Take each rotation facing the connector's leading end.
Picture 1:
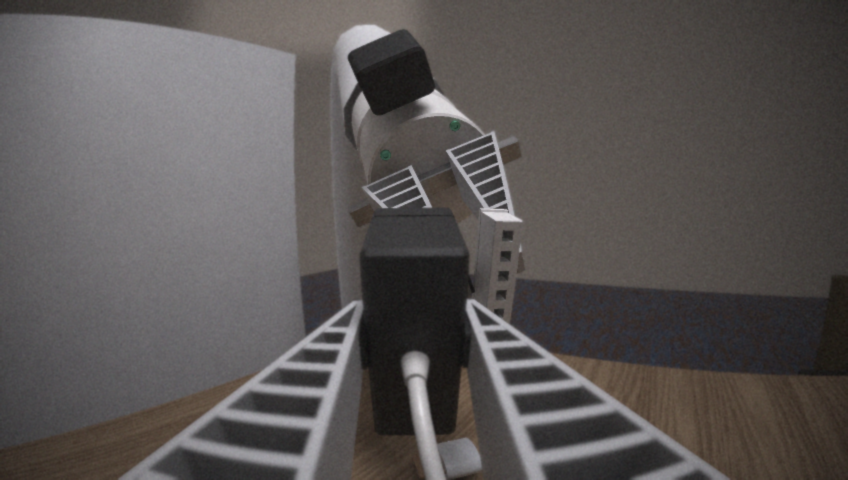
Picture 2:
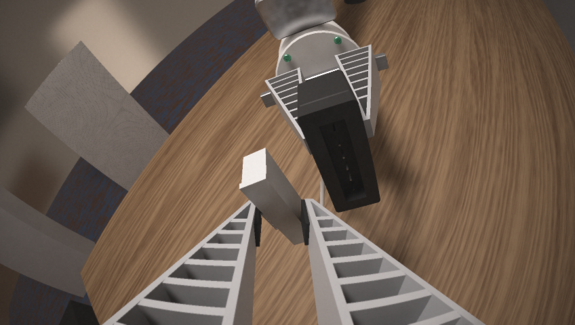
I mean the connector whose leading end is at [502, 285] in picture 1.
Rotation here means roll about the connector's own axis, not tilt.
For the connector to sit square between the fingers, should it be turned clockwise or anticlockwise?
Anticlockwise
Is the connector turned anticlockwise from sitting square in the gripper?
No
